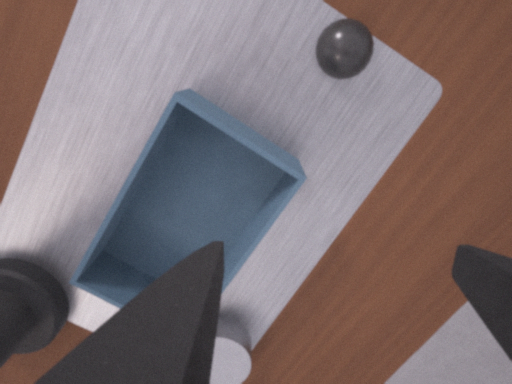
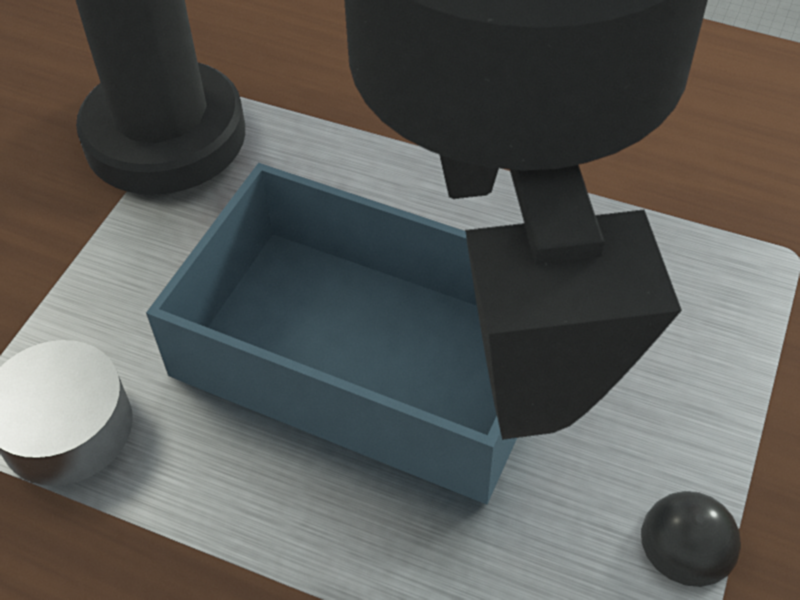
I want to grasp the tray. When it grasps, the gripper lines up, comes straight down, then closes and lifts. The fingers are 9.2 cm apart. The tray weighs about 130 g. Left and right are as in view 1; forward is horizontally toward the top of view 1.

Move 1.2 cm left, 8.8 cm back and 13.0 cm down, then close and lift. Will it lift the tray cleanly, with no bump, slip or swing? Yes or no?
No
